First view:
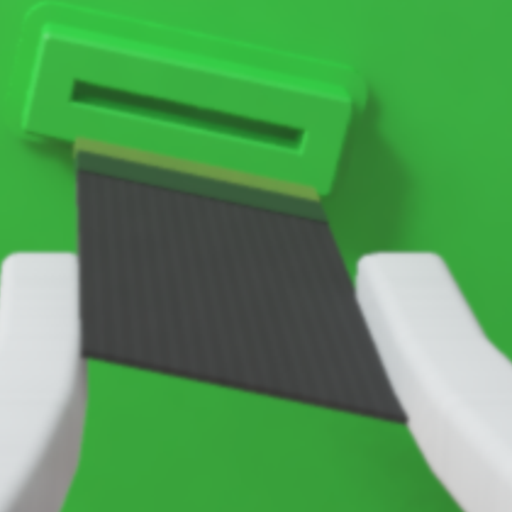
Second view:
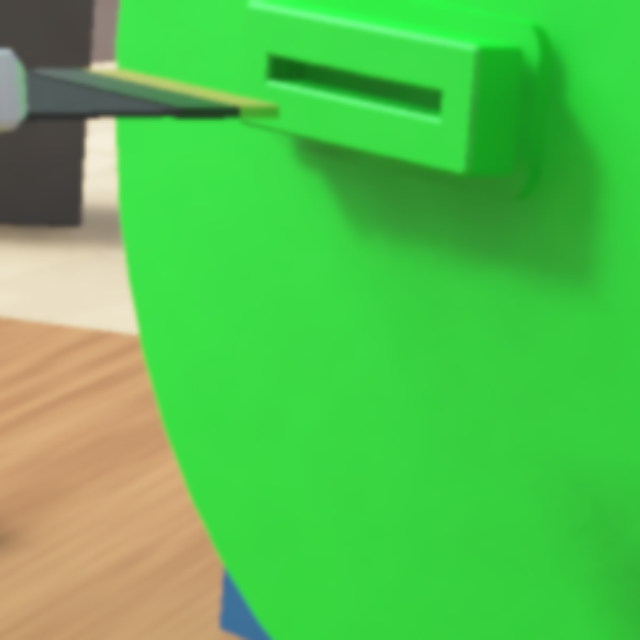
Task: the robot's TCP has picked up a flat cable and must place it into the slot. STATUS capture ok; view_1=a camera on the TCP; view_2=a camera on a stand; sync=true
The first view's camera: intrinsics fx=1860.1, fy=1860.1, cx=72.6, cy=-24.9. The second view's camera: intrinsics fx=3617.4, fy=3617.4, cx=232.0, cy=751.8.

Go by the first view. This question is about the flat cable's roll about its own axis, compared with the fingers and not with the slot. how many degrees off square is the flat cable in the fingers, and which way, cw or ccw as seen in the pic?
13° cw

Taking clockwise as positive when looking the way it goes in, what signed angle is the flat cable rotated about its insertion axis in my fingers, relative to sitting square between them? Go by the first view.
13°
